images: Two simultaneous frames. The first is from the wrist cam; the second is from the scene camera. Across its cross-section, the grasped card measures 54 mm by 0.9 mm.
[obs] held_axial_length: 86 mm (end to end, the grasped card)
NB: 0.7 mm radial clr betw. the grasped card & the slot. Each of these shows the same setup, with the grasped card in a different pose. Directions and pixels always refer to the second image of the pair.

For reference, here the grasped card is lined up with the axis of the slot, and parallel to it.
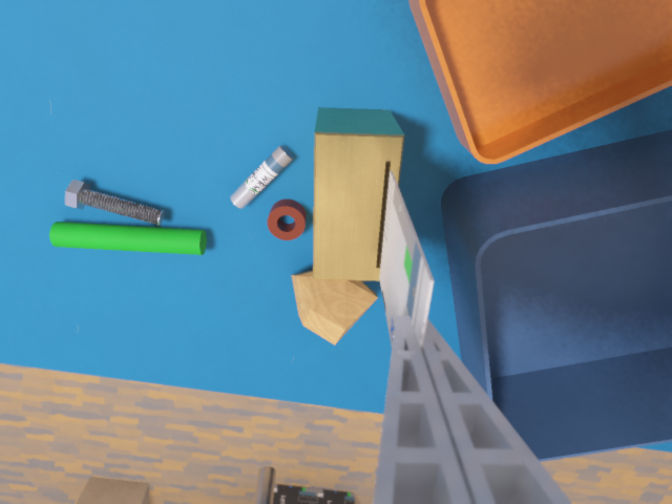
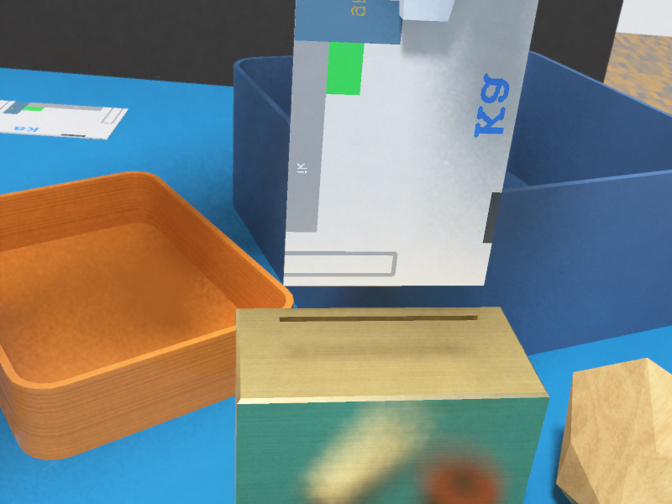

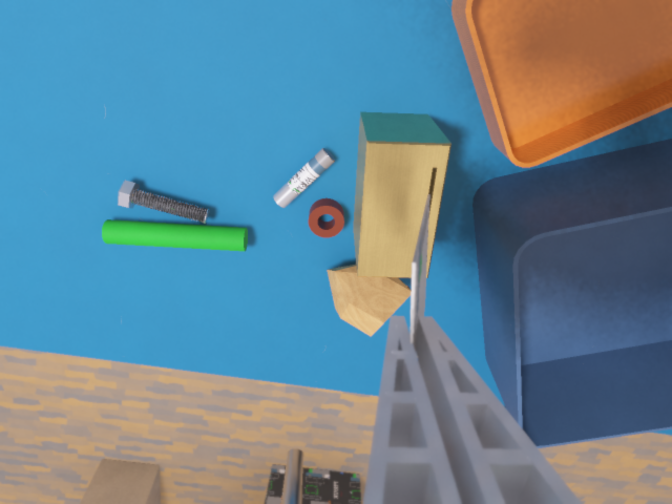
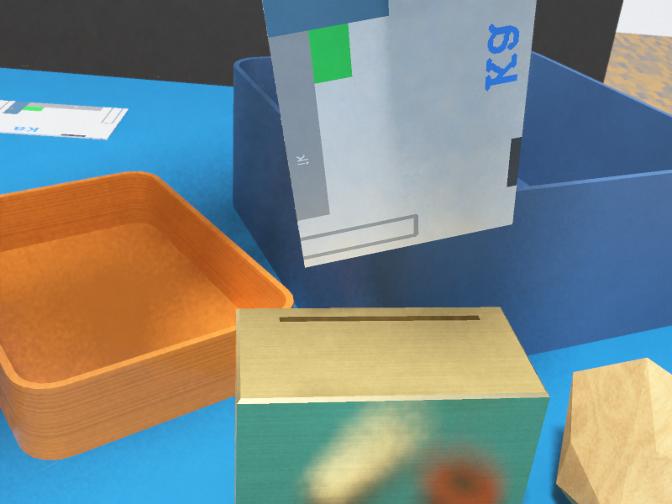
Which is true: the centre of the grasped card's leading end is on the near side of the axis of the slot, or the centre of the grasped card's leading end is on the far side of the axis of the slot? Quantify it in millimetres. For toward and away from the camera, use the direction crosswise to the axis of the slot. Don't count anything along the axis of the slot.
near side, 3 mm
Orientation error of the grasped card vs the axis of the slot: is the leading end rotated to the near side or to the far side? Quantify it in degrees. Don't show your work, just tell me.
far side, 17.0°
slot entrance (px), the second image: (381, 318)
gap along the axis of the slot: 25 mm

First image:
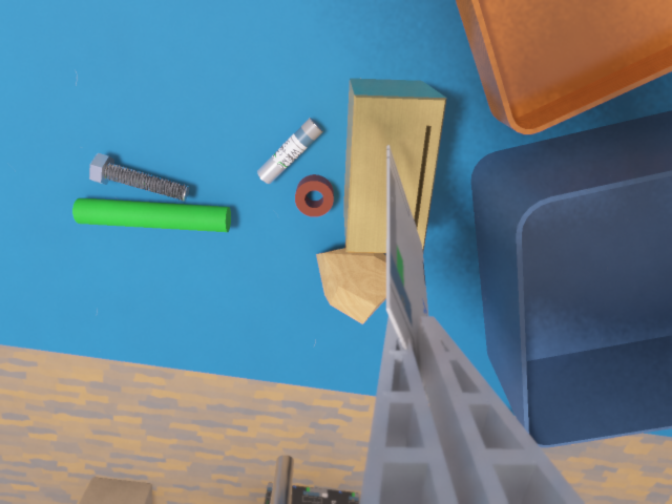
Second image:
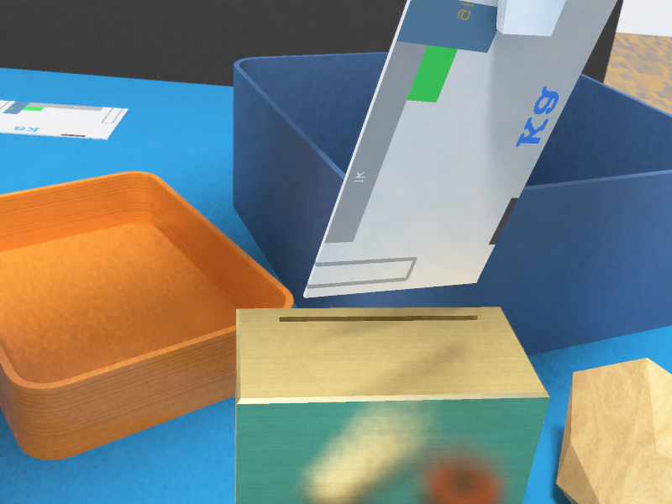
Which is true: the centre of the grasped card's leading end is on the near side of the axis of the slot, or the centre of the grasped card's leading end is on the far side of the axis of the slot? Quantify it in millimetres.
near side, 9 mm
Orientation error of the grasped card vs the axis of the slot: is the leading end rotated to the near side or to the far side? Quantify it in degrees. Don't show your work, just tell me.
far side, 2.2°
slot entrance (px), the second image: (381, 318)
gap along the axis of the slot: 15 mm
